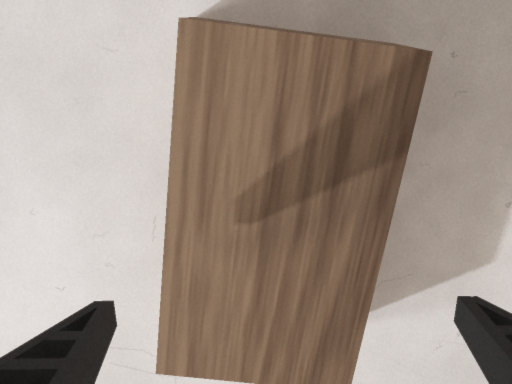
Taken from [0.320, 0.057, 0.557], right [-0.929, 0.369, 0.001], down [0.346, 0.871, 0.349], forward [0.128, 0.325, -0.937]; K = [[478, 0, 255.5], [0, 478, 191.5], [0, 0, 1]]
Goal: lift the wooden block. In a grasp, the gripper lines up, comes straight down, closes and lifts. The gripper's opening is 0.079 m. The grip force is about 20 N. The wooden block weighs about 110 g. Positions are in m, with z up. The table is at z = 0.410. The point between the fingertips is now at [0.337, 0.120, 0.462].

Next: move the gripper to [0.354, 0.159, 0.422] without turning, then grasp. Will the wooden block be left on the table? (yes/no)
yes

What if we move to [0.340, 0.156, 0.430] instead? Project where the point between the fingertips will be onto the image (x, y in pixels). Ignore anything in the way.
[311, 344]

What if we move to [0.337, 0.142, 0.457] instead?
[314, 368]

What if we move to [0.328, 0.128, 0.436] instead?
[319, 270]
